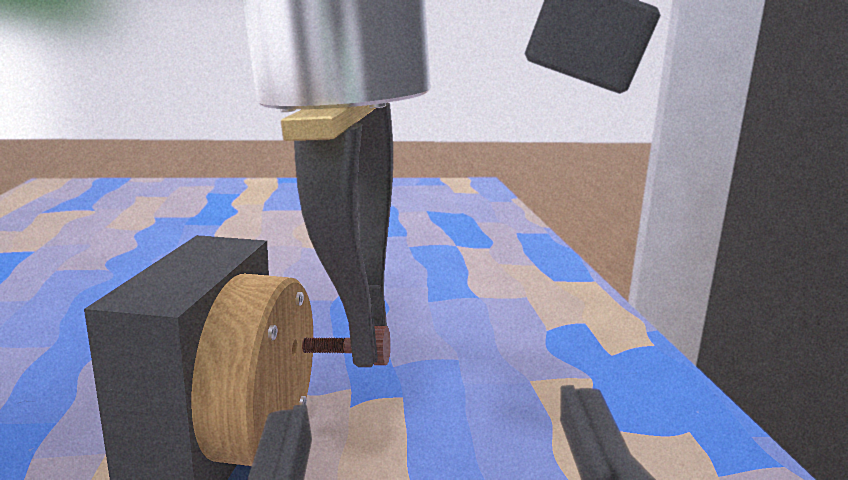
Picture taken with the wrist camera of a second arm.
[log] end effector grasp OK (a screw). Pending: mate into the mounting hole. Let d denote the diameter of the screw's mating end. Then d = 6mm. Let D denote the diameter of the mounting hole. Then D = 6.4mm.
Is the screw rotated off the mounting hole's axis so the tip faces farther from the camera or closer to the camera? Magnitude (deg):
2° farther
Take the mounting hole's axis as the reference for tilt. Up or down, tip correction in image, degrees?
Up 5°
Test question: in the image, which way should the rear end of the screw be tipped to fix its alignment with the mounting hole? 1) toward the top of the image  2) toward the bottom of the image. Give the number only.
2
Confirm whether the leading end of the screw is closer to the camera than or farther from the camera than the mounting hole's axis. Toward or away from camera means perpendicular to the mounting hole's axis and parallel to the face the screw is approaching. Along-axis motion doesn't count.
Closer
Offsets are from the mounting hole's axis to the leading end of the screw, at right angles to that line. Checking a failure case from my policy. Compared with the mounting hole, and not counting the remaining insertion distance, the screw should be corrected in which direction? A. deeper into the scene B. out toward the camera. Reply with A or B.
A
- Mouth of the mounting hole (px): (294, 347)
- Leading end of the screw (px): (304, 345)
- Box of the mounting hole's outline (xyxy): [291, 339, 297, 355]
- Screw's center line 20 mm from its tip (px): (356, 345)
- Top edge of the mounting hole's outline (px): (295, 339)
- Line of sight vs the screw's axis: 71°
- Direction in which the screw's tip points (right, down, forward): [-0.99, 0.02, 0.14]
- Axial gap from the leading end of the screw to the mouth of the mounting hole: 6.8 mm
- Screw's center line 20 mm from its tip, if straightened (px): (356, 350)
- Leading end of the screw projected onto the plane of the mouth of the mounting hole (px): (286, 343)
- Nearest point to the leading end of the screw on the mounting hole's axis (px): (311, 349)
